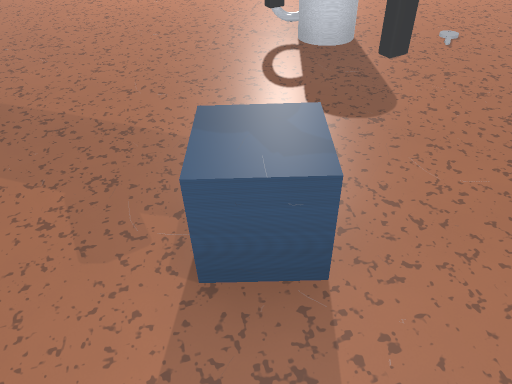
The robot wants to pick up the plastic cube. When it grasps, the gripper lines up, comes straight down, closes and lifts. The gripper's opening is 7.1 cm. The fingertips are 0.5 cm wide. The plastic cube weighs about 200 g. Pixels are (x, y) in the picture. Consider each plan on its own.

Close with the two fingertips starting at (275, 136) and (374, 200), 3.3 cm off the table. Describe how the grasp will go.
It slips out as the fingers close.

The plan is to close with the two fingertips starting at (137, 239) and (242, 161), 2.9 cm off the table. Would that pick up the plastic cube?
No.

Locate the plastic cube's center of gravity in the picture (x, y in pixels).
(261, 190)

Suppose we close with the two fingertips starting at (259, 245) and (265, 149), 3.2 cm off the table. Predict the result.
It's held firmly, and lifts cleanly.

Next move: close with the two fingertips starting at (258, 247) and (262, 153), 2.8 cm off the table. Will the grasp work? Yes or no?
Yes

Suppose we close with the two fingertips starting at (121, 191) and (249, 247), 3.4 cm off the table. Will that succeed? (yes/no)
no

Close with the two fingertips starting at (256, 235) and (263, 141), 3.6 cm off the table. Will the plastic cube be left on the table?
No.

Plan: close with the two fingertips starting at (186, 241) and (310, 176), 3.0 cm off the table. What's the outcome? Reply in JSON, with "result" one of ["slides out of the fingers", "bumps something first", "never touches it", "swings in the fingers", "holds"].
{"result": "bumps something first"}

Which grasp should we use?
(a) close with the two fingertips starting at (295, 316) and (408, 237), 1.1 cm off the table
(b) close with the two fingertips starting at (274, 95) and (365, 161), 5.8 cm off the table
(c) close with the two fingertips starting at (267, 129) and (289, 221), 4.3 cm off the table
(c)

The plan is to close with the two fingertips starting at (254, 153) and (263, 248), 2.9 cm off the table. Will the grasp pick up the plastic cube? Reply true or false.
true

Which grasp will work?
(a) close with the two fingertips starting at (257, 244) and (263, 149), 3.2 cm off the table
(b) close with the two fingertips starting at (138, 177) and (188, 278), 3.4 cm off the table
(a)
